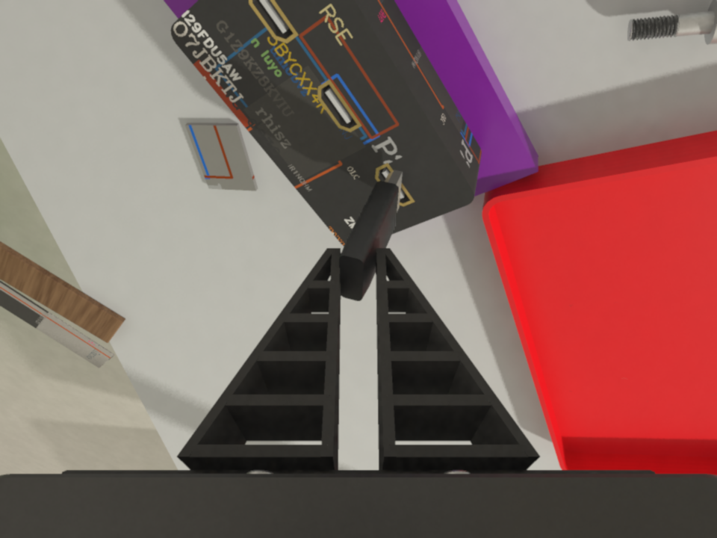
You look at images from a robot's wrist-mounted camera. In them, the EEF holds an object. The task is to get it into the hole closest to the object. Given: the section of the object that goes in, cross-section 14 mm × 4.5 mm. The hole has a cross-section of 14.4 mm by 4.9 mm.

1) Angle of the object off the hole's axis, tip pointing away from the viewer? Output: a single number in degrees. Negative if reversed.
-1

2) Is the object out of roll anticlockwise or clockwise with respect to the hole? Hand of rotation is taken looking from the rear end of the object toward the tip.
clockwise

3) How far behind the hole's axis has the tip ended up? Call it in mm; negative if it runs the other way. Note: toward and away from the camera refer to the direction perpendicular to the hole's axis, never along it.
-2

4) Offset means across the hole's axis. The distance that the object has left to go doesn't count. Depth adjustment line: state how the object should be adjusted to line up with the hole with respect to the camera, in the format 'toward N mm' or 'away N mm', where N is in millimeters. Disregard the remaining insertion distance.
away 2 mm

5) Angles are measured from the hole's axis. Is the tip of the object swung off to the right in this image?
Yes.

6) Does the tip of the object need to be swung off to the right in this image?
No.

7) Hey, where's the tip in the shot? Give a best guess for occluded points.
[394, 188]

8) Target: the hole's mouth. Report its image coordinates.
[392, 186]

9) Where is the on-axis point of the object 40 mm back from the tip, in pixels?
[354, 272]

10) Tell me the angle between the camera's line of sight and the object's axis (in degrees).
37°

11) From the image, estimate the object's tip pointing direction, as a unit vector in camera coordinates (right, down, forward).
[0.31, -0.66, 0.68]

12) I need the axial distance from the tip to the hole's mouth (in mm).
4 mm

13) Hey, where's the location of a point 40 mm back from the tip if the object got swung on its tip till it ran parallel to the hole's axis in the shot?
[362, 273]

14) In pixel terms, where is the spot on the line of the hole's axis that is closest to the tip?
[390, 192]
